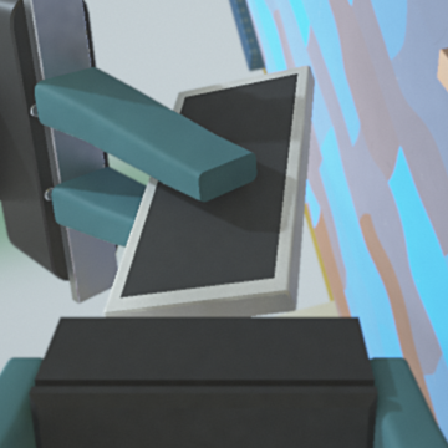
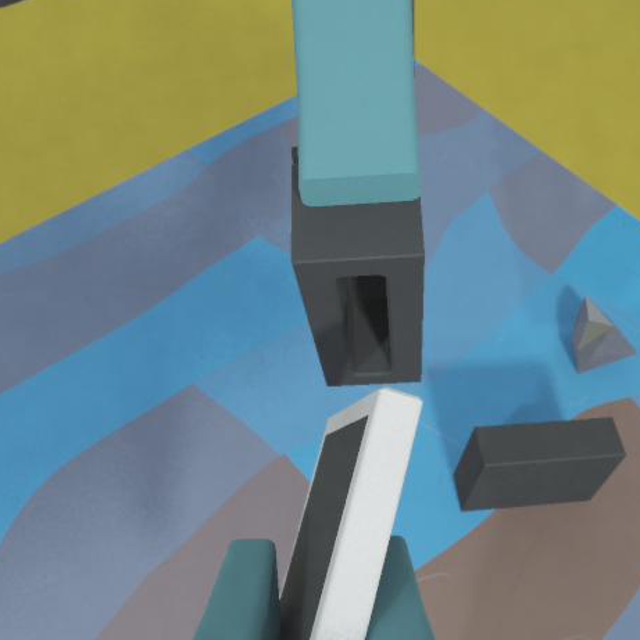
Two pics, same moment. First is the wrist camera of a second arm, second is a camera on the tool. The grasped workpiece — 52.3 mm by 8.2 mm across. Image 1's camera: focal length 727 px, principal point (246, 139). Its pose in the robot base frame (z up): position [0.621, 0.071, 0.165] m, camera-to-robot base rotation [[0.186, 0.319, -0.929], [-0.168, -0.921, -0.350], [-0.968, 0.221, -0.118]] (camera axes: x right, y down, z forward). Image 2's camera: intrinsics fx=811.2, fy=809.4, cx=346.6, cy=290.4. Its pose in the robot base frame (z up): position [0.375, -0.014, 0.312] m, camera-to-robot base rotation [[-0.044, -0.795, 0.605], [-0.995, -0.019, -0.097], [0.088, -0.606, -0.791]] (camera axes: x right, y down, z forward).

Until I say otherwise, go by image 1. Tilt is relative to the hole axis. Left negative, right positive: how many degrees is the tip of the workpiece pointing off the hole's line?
-5.1°
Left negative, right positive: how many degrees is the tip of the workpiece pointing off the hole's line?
-5.1°
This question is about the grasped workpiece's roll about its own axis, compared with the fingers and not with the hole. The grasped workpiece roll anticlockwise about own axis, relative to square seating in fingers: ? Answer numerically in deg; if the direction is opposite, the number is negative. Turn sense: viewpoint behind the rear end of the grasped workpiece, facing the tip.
-12.9
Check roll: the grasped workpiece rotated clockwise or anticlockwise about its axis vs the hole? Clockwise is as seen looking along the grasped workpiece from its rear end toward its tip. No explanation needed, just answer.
clockwise
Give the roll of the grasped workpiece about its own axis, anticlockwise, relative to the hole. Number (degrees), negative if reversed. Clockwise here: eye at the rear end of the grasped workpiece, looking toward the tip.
-17.1
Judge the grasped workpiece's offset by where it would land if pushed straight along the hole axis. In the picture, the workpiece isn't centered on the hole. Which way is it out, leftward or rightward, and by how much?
Leftward, 4.4 mm
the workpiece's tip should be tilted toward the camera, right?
yes
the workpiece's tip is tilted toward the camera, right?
no
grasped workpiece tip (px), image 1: (196, 313)
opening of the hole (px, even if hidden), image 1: (210, 360)
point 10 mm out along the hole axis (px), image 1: (212, 334)
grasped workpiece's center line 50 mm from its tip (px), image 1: (224, 186)
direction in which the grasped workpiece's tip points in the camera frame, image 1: [-0.12, 0.61, -0.78]
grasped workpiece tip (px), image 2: (369, 408)
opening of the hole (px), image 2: (367, 332)
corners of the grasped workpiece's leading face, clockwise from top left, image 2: (331, 416), (383, 386), (420, 397), (359, 425)
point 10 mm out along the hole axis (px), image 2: (368, 375)
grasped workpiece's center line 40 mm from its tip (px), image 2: (317, 608)
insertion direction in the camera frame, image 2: [-0.03, -0.90, 0.44]
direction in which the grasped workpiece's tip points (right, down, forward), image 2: [0.26, -0.92, 0.30]
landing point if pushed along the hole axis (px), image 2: (366, 324)
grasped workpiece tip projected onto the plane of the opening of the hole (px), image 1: (191, 360)
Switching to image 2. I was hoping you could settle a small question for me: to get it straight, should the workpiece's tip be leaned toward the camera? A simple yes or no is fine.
No
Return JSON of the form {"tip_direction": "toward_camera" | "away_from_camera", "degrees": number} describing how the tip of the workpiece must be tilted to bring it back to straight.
{"tip_direction": "away_from_camera", "degrees": 7.7}
